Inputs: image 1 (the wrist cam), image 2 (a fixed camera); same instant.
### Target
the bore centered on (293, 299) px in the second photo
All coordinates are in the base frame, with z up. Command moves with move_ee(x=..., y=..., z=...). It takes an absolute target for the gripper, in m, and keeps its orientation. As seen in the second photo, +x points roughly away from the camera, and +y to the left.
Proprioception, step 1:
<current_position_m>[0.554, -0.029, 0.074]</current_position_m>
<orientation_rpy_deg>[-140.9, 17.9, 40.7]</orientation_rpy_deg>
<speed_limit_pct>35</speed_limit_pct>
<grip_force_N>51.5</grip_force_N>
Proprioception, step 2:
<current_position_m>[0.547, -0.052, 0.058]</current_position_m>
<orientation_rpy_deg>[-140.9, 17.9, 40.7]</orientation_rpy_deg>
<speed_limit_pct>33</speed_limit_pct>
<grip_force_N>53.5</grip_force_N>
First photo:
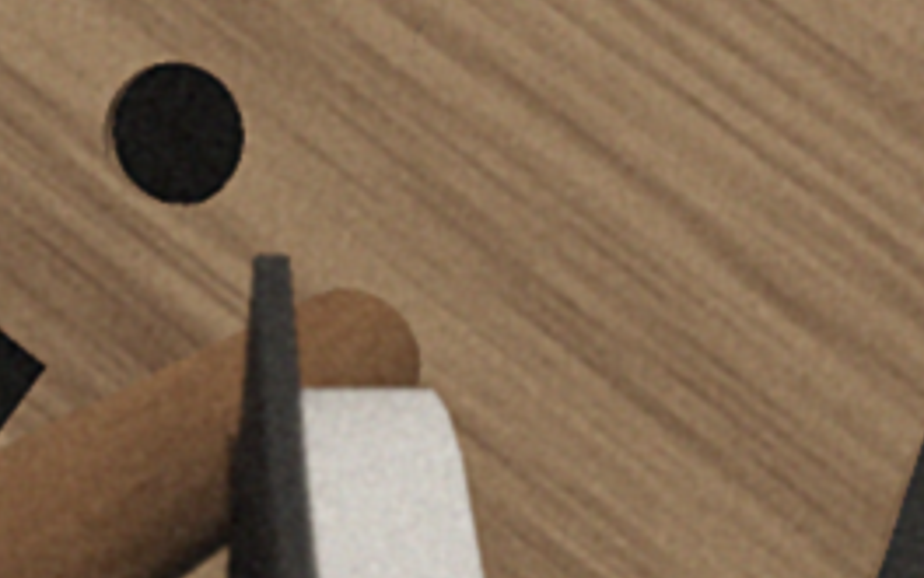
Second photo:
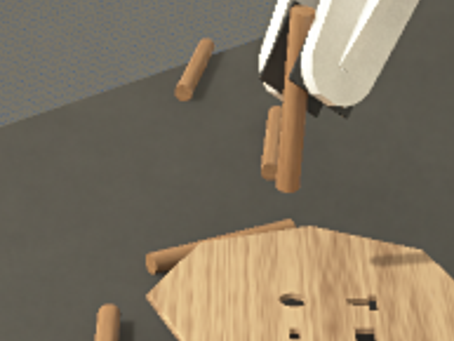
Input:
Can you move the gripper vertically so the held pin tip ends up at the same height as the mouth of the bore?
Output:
move_ee(x=0.547, y=-0.052, z=0.035)
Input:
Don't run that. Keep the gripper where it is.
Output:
move_ee(x=0.547, y=-0.052, z=0.058)
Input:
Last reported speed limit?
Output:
33%
